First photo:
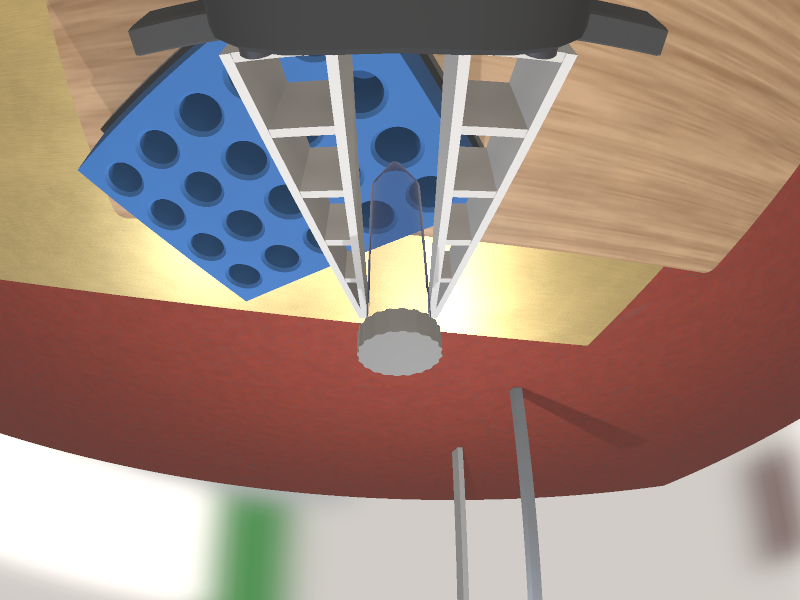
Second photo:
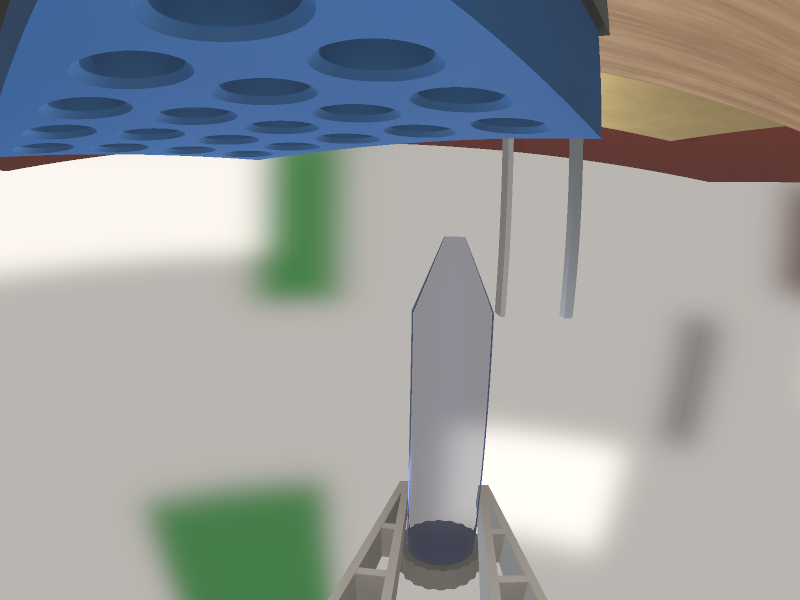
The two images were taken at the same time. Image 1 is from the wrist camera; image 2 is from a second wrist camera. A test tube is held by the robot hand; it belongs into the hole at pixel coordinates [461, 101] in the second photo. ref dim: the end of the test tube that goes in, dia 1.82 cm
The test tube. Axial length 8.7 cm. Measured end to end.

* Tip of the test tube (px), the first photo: (394, 166)
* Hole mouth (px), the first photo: (397, 148)
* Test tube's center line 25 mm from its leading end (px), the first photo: (395, 205)
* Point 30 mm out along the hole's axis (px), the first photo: (397, 188)
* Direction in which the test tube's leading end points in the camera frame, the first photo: [-0.02, -0.79, 0.61]
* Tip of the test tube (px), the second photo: (454, 236)
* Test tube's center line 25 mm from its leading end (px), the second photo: (451, 349)
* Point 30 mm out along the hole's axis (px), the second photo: (458, 218)
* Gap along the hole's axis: 33.6 mm
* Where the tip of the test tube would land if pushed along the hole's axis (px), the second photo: (458, 84)
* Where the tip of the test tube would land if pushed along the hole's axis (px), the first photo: (395, 122)
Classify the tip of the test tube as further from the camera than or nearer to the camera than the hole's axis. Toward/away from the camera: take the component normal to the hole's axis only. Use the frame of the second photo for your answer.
Nearer
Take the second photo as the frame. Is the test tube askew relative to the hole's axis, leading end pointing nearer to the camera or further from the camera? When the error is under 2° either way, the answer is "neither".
Further
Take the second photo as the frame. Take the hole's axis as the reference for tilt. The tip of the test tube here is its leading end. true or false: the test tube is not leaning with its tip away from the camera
false
